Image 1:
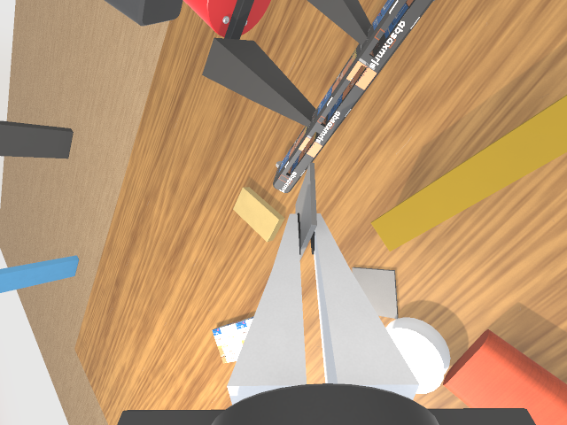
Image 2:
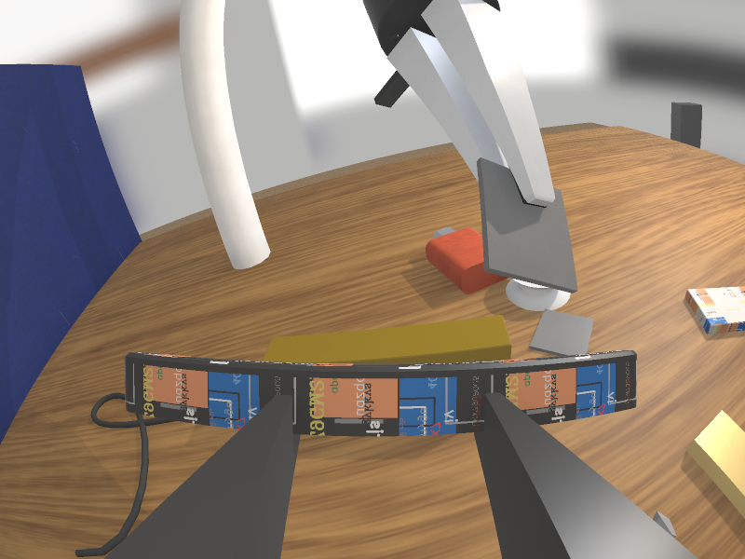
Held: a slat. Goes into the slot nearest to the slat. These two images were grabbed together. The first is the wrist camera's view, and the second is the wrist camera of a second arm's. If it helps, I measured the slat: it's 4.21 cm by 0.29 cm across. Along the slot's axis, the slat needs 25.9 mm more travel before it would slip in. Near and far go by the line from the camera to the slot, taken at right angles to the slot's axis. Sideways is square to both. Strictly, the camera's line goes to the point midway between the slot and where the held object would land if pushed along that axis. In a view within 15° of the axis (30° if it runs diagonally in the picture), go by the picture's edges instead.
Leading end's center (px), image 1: (304, 185)
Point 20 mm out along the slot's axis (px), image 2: (538, 296)
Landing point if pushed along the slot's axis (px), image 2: (539, 357)
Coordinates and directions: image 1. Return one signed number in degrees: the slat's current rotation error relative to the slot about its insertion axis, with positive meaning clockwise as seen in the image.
-17
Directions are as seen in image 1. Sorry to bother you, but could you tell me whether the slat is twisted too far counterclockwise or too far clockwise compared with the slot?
Counterclockwise
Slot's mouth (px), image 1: (301, 155)
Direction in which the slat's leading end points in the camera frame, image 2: [-0.09, 0.93, -0.37]
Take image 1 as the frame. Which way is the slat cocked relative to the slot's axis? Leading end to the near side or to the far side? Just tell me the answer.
Near side
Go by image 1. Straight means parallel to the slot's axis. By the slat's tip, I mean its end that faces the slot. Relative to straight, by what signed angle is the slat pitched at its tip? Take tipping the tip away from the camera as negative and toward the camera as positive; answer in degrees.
+9°
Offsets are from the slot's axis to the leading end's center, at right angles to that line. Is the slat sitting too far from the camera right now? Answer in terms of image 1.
Yes
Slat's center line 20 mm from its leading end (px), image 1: (304, 209)
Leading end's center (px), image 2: (535, 282)
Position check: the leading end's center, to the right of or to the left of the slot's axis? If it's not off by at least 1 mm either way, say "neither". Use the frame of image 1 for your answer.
Right
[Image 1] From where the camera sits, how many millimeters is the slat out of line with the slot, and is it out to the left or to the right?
5.5 mm, to the right
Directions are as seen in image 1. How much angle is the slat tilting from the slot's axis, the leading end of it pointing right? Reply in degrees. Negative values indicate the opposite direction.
-8
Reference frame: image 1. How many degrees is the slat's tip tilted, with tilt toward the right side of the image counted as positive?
-8°
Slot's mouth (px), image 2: (540, 359)
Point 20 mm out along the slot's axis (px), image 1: (298, 172)
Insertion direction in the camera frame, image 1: [0.16, -0.68, 0.71]
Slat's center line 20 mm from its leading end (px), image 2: (530, 231)
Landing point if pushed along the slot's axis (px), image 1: (308, 162)
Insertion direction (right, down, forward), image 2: [0.00, 0.98, -0.18]
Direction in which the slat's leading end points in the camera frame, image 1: [0.03, -0.80, 0.60]
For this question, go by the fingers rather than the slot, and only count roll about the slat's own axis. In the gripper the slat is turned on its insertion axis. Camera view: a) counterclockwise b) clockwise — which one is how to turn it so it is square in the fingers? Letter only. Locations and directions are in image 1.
a
